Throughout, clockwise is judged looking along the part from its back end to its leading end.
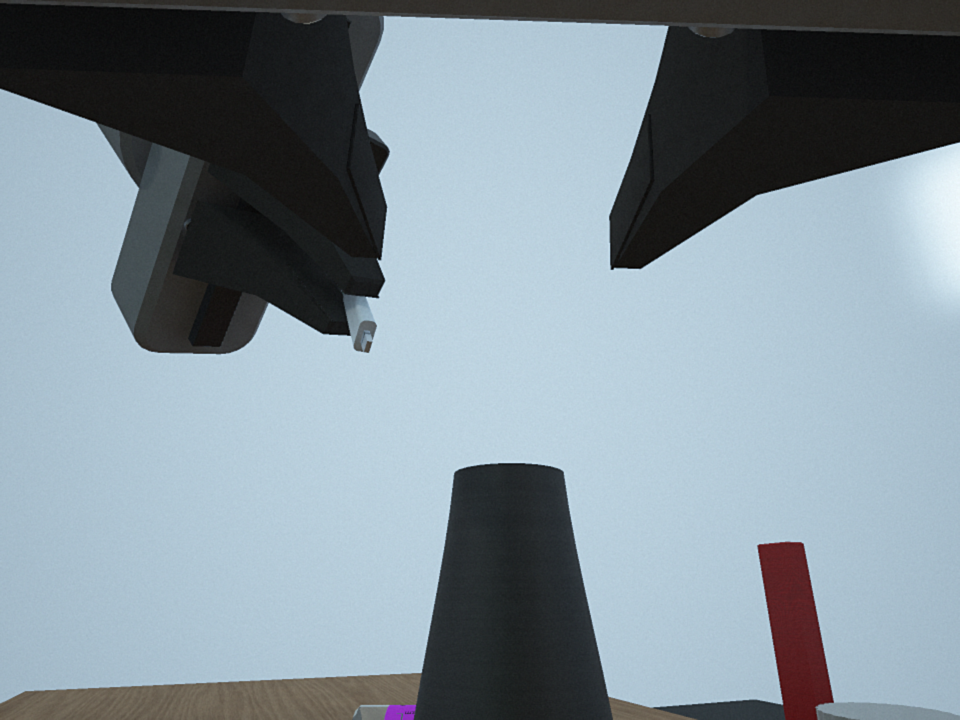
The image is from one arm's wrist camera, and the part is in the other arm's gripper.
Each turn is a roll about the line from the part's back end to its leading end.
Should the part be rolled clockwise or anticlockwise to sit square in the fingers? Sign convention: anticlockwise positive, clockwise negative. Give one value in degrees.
10
